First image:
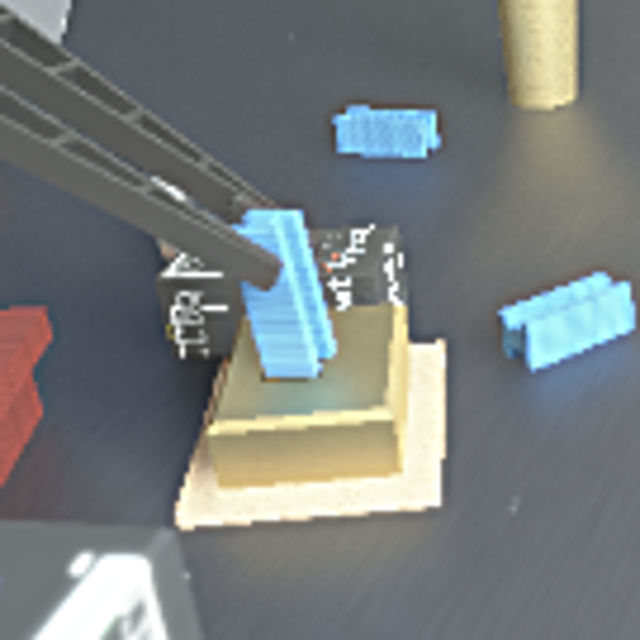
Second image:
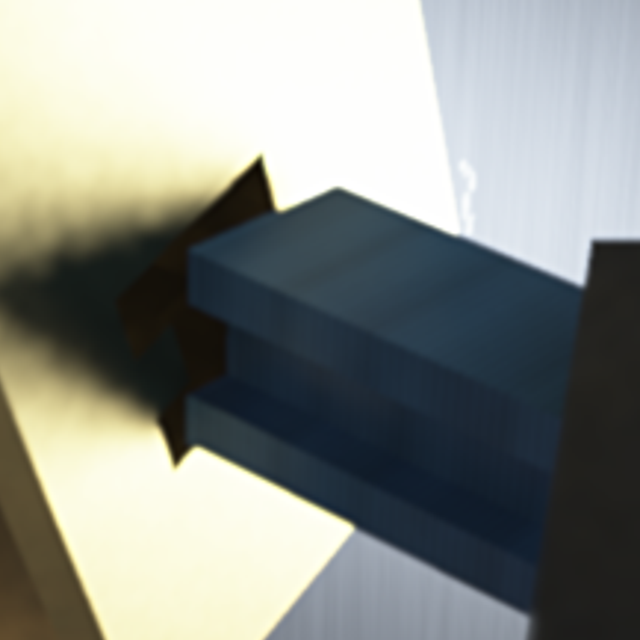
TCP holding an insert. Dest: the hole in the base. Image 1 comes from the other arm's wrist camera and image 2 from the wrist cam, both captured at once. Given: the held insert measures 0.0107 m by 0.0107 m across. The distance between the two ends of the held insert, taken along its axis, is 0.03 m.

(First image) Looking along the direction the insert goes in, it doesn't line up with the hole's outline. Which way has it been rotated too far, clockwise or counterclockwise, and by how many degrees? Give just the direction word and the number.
clockwise 19
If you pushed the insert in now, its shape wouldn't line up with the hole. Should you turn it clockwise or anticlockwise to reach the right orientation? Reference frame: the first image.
Turn it anticlockwise.
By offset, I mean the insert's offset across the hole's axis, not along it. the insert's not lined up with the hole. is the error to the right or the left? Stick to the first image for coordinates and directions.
to the right
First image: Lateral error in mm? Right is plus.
1.7 mm
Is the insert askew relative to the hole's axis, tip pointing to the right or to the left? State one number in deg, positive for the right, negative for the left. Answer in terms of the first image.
+5
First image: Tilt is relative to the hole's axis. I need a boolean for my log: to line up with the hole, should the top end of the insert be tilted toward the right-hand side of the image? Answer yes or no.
yes
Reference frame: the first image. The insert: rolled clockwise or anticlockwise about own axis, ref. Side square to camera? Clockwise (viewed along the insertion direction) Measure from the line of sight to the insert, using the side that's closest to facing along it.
Clockwise
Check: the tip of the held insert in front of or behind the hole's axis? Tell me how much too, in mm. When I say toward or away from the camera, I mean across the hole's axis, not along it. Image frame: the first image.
1.4 mm in front
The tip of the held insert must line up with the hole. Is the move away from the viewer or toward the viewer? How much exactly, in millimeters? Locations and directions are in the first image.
1.4 mm away
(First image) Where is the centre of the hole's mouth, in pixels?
x=293, y=366
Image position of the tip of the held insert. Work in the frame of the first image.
x=302, y=365
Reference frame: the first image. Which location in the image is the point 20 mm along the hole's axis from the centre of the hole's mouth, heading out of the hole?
x=276, y=271
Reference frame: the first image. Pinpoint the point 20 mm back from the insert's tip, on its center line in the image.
x=276, y=271
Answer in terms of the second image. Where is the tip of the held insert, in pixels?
x=256, y=309
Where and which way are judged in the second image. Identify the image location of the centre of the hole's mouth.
x=217, y=313
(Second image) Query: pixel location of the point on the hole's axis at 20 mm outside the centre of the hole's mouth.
x=564, y=440
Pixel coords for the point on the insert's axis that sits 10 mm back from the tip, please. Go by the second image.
x=411, y=381
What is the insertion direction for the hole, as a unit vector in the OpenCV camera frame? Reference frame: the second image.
[-0.86, -0.33, 0.40]
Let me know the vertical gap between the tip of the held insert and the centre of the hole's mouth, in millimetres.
0.7
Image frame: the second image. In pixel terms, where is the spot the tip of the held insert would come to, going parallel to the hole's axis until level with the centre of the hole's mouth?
x=245, y=305
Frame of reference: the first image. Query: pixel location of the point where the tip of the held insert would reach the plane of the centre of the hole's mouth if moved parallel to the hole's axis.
x=302, y=368
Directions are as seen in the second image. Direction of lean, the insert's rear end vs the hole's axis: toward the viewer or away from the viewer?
Toward
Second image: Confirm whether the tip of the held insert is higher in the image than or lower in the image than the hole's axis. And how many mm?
0.8 mm higher
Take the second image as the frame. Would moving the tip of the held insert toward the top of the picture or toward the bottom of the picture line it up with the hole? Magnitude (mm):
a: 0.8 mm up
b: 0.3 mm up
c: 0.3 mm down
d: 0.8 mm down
d
